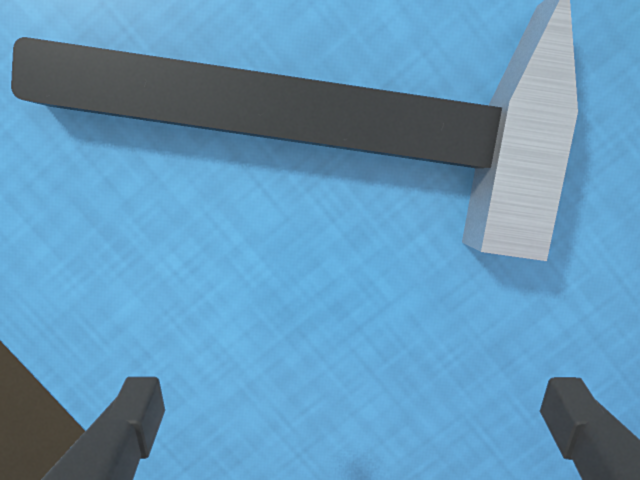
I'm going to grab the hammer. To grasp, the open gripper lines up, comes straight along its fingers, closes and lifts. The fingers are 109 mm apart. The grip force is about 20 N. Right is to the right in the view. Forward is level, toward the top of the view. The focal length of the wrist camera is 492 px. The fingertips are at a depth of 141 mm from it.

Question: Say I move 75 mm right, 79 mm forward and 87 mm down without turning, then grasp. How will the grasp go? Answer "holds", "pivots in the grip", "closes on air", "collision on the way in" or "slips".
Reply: collision on the way in
